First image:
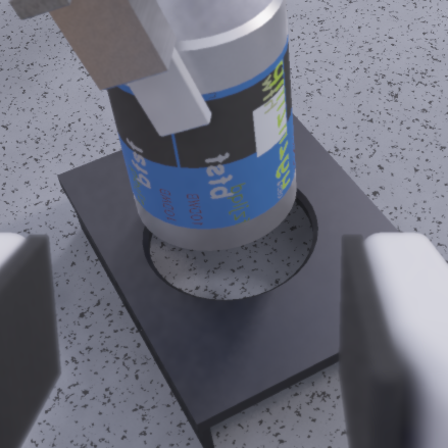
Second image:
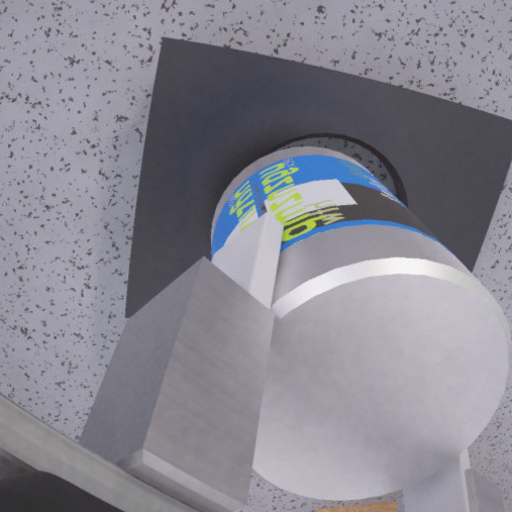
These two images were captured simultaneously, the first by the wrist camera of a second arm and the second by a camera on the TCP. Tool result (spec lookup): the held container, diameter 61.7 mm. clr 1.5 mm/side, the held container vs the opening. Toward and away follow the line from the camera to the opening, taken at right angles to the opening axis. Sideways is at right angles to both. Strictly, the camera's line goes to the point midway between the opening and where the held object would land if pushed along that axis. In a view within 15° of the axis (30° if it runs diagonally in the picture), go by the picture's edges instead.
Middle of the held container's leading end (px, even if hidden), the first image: (216, 194)
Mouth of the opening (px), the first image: (230, 230)
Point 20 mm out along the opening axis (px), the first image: (225, 194)
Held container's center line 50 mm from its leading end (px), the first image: (200, 90)
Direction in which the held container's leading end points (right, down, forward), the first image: [0.05, 0.67, 0.74]
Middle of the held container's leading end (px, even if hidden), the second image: (302, 234)
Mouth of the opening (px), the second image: (320, 225)
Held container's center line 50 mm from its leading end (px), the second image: (334, 306)
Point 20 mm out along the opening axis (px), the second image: (333, 247)
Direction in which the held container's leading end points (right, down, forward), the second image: [-0.17, -0.44, 0.88]
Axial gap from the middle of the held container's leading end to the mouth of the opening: 12 mm
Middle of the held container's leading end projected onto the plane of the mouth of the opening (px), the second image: (296, 221)
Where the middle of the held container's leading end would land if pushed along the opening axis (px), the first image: (220, 215)
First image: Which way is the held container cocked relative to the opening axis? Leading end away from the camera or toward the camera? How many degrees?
Toward, 2°
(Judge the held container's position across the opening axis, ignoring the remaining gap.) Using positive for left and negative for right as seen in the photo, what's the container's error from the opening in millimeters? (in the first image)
+3 mm
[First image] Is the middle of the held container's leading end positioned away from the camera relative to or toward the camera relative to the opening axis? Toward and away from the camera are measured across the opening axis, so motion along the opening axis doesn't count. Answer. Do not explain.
Away
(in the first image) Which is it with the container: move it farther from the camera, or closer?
Move it closer to the camera, 9 mm.
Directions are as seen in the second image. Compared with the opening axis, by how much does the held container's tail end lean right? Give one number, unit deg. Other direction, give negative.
-1
